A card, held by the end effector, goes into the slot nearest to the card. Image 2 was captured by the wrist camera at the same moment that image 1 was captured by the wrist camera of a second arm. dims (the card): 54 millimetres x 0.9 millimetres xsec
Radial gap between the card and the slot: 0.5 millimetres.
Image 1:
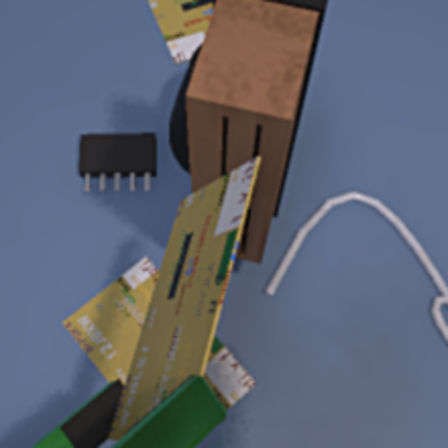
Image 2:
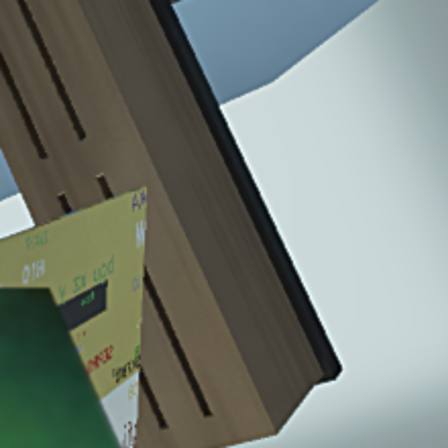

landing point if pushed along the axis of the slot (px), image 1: (224, 155)
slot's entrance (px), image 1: (223, 158)
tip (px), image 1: (216, 180)
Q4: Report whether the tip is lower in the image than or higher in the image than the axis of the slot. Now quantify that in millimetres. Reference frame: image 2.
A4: 2 mm lower
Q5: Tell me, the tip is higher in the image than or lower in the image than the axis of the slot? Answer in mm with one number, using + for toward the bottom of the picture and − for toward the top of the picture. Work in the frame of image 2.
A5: +2
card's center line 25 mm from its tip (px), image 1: (197, 249)
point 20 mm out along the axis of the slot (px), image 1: (208, 211)
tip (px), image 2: (139, 317)
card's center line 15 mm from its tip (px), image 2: (108, 337)
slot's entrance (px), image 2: (153, 294)
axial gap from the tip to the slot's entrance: 10 mm
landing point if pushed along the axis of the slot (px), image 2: (157, 305)
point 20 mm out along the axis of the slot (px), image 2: (113, 318)
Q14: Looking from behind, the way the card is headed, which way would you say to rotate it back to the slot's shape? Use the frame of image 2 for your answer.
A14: Counterclockwise.
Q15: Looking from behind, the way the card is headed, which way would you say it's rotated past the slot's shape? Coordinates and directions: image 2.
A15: Clockwise.
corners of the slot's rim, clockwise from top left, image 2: (97, 180), (104, 176), (210, 412), (203, 415)
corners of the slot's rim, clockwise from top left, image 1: (222, 117), (228, 118), (224, 192), (219, 191)
